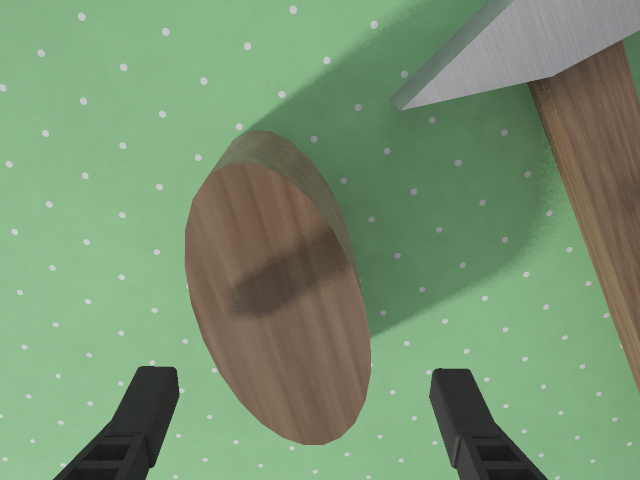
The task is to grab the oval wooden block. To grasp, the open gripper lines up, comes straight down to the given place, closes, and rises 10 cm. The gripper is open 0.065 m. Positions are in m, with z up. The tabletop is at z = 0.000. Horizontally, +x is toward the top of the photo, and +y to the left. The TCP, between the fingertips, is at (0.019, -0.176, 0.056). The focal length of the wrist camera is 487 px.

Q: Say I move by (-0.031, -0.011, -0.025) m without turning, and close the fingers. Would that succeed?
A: No
